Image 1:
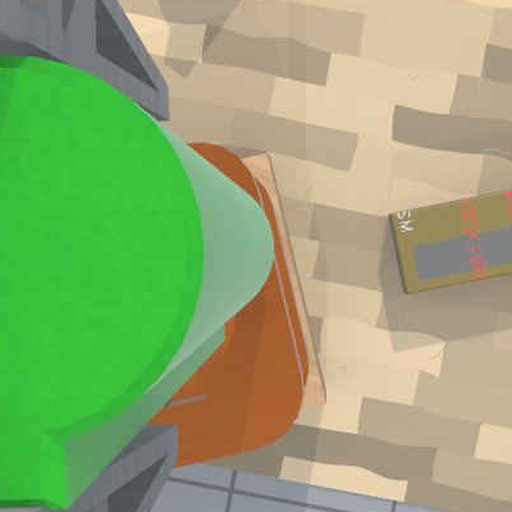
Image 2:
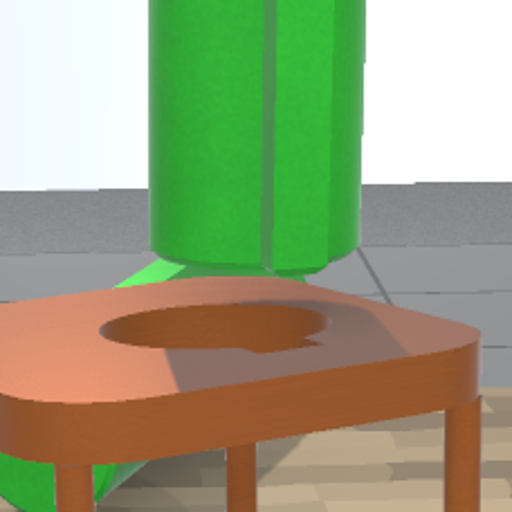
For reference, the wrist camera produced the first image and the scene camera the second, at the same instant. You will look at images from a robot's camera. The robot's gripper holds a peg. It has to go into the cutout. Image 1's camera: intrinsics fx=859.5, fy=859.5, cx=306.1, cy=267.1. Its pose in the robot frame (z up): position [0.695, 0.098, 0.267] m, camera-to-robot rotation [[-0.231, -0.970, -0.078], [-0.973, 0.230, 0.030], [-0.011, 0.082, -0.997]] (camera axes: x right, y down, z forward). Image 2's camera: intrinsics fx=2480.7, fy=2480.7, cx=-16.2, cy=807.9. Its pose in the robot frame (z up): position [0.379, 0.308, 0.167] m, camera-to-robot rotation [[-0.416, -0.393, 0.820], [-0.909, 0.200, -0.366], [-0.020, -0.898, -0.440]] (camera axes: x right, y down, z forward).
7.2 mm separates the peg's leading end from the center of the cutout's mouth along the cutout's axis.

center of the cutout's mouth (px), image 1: (164, 312)
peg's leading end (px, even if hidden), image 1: (204, 248)
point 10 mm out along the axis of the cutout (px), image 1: (155, 314)
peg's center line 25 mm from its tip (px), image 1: (188, 248)
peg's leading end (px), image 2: (253, 252)
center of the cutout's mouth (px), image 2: (214, 325)
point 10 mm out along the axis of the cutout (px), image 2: (212, 253)
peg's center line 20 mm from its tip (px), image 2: (255, 110)
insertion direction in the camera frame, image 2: [0.06, 0.93, 0.37]
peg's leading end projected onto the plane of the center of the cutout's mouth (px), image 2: (254, 302)
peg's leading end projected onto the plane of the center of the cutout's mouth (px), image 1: (209, 248)
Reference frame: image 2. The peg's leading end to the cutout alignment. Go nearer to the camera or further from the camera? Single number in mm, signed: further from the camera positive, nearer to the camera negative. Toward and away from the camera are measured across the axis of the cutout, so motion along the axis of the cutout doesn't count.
-17
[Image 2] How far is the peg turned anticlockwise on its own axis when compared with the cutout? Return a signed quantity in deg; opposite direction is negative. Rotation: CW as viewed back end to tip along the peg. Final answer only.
-12
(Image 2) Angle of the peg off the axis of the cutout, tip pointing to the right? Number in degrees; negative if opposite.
-2
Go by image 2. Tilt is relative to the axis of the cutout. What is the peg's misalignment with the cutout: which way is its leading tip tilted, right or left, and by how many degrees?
Left, 2 degrees
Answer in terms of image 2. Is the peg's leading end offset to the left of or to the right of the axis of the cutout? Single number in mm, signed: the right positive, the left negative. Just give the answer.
6
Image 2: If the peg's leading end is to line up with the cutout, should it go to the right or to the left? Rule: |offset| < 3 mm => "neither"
left
